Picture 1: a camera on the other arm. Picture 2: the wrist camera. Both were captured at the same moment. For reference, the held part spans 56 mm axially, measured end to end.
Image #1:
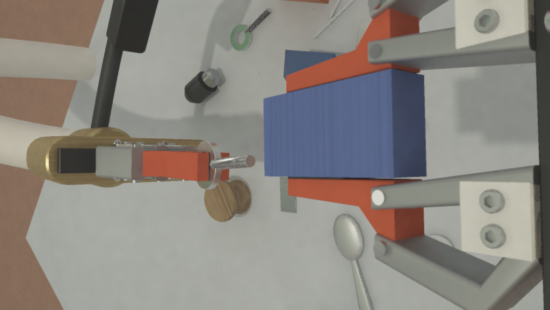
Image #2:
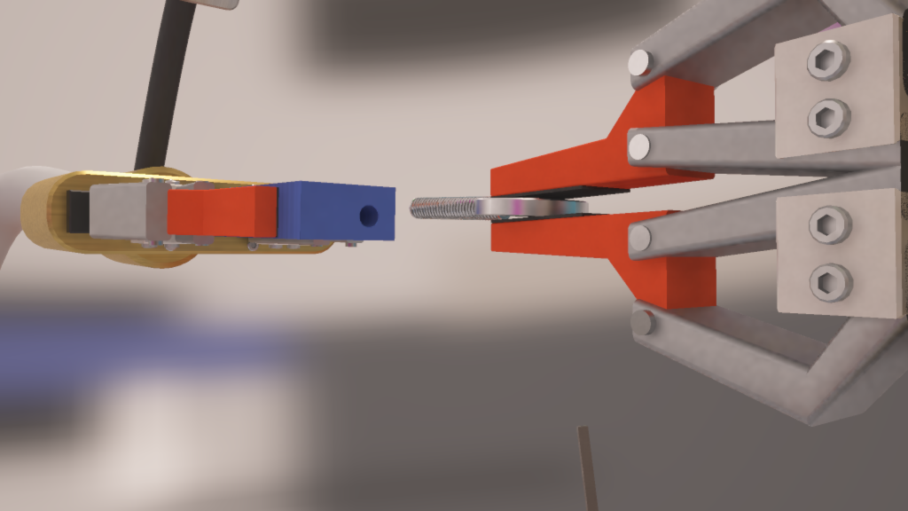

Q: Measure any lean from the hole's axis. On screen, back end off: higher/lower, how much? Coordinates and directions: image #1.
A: Lower, 2°

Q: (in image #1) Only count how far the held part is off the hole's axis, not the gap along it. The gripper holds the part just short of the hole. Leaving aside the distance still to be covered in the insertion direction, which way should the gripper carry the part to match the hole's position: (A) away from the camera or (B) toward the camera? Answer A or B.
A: A

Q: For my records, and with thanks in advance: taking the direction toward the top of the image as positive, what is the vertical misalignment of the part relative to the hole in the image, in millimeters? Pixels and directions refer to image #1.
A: -3 mm

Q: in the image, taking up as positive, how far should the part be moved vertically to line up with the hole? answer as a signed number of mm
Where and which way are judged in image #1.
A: +3 mm
